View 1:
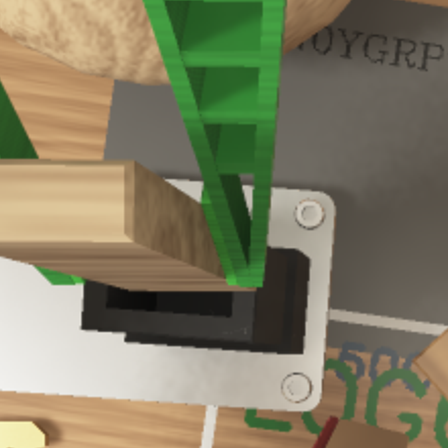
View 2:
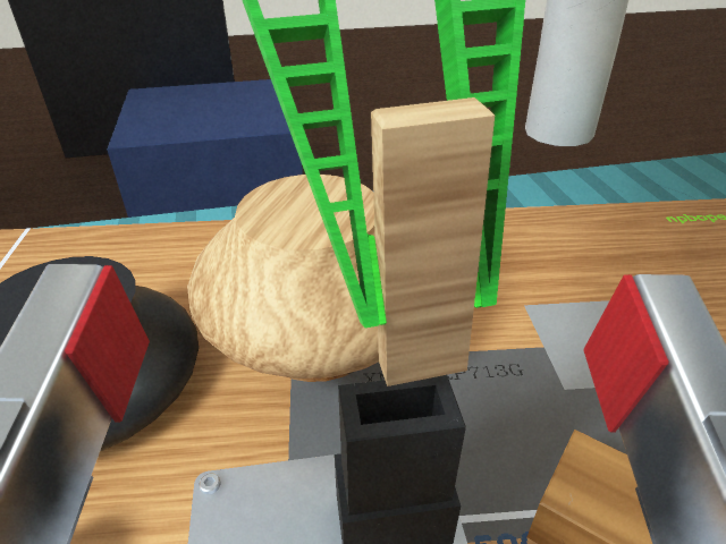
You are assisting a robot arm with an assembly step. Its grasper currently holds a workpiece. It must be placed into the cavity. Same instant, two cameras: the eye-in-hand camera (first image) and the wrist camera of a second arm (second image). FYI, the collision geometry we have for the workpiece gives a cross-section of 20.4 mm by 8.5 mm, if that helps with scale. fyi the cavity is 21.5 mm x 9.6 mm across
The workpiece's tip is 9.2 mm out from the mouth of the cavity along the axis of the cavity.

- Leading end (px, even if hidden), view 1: (196, 265)
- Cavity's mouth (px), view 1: (170, 285)
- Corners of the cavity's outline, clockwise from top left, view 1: (110, 252), (235, 262), (231, 317), (105, 308)
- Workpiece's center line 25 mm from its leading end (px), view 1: (151, 247)
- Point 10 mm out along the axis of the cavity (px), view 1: (156, 281)
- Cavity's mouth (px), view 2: (399, 404)
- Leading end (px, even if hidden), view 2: (422, 368)
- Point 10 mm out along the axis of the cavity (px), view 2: (401, 378)
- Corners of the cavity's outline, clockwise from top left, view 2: (355, 394), (435, 385), (445, 414), (360, 424)
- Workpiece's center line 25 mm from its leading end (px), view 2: (425, 290)
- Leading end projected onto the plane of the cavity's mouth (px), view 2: (419, 392)
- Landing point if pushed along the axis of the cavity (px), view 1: (207, 269)
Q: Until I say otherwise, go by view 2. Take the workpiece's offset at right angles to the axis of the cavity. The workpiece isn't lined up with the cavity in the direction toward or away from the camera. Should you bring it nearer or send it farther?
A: Nearer
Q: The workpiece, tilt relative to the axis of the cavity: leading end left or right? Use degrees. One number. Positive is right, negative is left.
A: 2.3
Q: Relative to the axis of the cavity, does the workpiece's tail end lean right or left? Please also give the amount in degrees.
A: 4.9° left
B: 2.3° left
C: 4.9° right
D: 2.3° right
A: B
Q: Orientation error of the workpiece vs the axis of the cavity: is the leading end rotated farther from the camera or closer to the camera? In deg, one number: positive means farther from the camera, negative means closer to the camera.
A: -0.5
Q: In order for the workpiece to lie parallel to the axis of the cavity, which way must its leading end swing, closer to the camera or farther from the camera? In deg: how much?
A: 0.5° farther
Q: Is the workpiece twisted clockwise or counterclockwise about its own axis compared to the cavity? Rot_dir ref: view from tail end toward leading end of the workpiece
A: Counterclockwise
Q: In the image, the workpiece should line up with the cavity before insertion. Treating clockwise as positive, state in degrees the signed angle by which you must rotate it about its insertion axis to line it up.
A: +3.8°
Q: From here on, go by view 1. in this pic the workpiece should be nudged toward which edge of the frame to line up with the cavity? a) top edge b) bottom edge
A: b
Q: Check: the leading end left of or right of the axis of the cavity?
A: Right
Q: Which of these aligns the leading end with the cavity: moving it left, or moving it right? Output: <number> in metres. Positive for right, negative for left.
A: -0.006
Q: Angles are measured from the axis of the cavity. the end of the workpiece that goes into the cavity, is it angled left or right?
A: right
